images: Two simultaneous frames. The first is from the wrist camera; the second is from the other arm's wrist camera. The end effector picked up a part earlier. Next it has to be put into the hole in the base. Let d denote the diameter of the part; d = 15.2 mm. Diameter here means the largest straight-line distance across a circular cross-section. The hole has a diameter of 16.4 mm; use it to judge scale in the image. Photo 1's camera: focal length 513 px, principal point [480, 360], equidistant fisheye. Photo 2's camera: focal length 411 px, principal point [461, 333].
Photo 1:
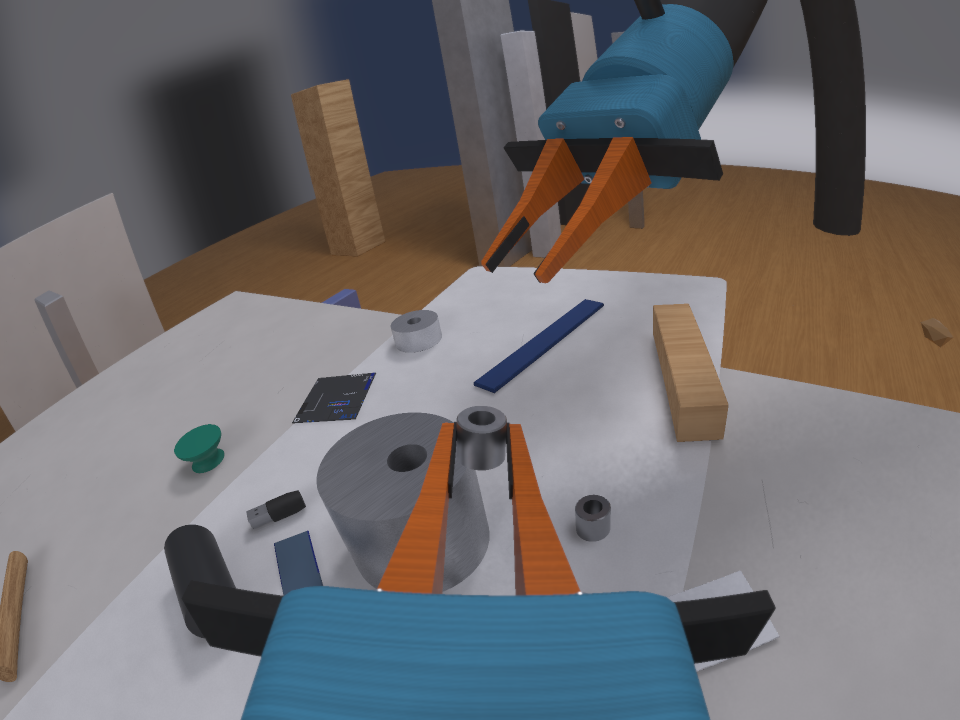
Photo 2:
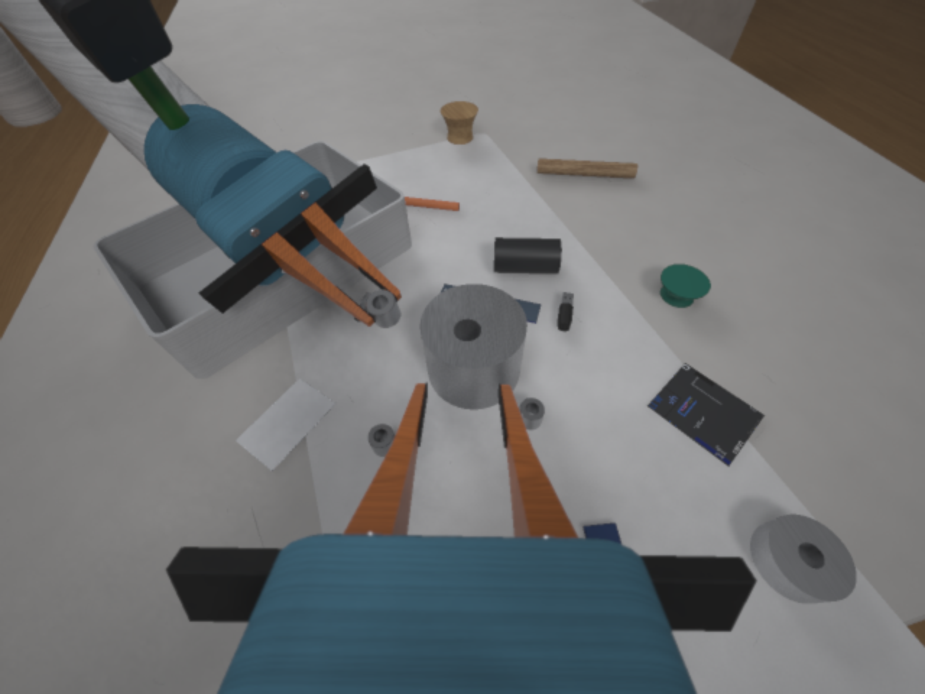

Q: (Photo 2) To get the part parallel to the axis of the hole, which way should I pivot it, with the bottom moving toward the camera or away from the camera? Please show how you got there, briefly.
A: If it were straight, the part would be seen about 41° from end-on
It's seen about 32° from end-on
Its top leans 41 - 32 = 9° toward the camera, so its bottom points away from the camera
=> Toward
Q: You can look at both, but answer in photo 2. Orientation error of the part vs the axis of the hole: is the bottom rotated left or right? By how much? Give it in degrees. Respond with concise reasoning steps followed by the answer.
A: Bottom at [387, 315]
10 mm back along its center line: [382, 306]
If it were straight, that would be at [383, 303]
The difference has a component of 1.6 px left
At about 1.96 px/mm, that's 1.6 / 1.96 = 0.8 mm
Its top leans asin(0.8 / 10) = 5° that way, so its bottom points right
=> Right, 5°
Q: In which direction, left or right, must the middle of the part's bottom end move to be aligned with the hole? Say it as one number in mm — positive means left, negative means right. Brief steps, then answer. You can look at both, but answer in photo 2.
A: Bottom at [387, 315], hole at [467, 330]
Gap along the axis ≈ 21.1 mm
Pushed straight in, it lands at [393, 338]
Its miss has a component of 74.4 px left
Scale that way ≈ 1.73 px/mm
Offset = 74.4 / 1.73 = 43.0 mm
=> -43.0
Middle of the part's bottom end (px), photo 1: [481, 455]
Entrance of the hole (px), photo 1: [406, 457]
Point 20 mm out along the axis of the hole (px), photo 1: [394, 417]
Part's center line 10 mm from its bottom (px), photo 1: [481, 429]
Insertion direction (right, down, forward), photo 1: [0.16, 0.85, 0.50]
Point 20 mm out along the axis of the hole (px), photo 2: [466, 307]
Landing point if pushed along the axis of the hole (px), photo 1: [490, 500]
